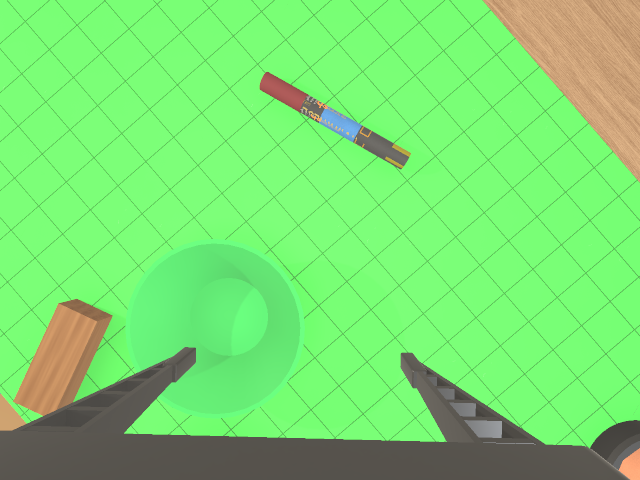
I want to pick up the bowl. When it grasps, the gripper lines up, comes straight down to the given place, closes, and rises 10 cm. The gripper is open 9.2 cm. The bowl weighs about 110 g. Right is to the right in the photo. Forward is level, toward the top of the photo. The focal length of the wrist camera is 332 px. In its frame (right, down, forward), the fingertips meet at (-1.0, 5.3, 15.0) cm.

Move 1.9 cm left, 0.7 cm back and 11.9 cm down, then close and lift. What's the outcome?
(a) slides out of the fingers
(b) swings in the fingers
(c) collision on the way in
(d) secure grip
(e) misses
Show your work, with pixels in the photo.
Open fingertips: (229, 312) and (342, 314)
Their height above the table: 2.5 cm
Way in: clear.
The fingers overlap it by 1.7 cm from their tips.
Width at the pads: 1.7 cm
Once gripped, the pads press on it about 25° from head-on.
Weight: about 110 g
Center of mass: (224, 320), 6.2 cm horizontally from the middle of where it's gripped
That's more twist than the pads can resist.
Answer: b
